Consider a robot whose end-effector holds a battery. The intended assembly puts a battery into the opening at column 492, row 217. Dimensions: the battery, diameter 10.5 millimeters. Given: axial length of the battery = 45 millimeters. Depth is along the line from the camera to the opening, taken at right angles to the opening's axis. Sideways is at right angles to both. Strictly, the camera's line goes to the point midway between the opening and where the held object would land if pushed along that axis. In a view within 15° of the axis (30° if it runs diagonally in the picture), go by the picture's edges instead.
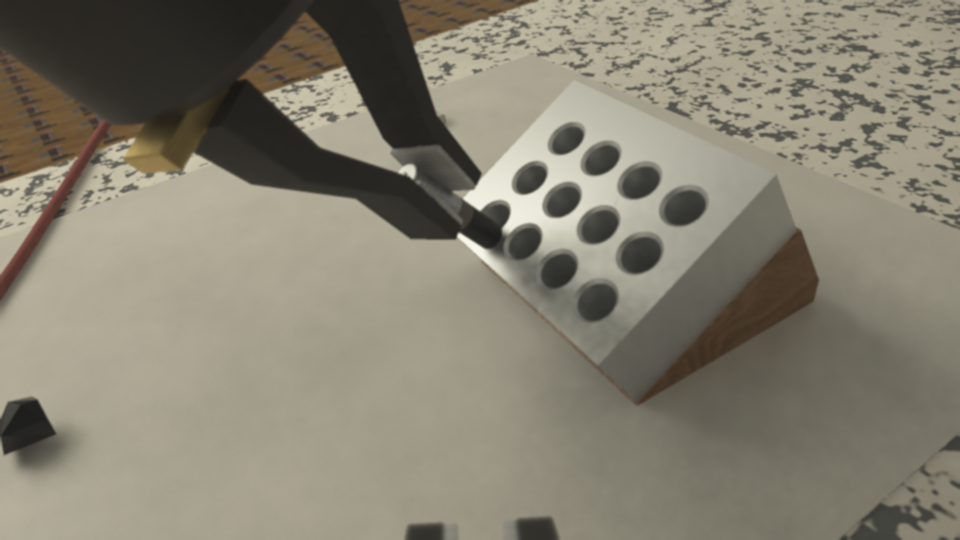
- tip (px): (491, 236)
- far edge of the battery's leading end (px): (485, 229)
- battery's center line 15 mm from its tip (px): (464, 218)
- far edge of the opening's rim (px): (484, 208)
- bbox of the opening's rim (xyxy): [477, 202, 508, 232]
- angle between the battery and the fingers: 9°
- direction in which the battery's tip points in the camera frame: [0.63, 0.39, 0.67]
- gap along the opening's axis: 1.9 mm
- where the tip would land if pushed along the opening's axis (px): (494, 239)
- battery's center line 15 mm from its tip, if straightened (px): (469, 213)
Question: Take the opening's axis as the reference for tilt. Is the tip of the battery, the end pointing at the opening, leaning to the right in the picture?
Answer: Yes
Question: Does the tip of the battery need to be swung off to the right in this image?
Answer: No.
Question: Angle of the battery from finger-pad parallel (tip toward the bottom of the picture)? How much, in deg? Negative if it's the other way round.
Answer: -6
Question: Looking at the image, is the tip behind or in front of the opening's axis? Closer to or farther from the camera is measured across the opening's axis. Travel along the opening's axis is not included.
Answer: in front
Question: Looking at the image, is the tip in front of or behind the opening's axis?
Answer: in front
